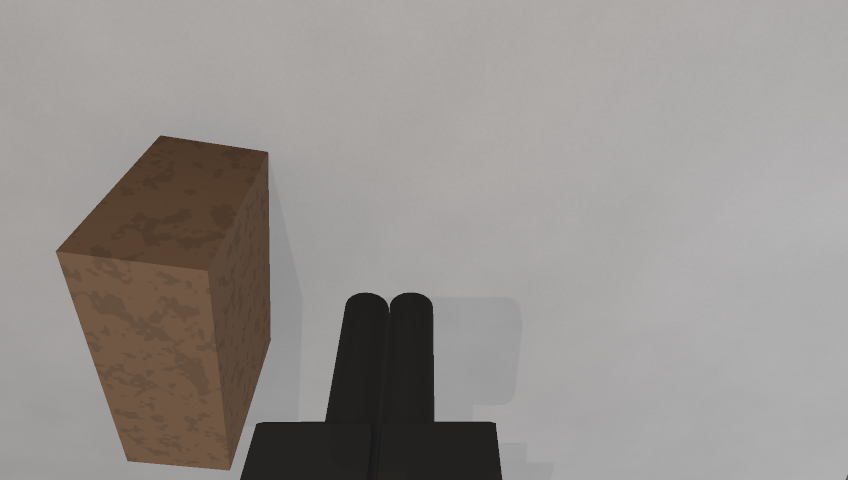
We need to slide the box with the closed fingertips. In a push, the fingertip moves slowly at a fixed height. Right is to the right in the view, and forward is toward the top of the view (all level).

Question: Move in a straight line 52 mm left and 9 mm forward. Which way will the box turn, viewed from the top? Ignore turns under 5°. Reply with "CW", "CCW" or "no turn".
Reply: CCW

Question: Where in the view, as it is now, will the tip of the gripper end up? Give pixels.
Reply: (171, 289)

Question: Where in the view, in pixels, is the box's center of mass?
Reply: (196, 309)

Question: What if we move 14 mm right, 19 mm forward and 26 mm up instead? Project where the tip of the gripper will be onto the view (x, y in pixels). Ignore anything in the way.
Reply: (450, 346)

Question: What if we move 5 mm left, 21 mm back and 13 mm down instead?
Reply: (378, 332)
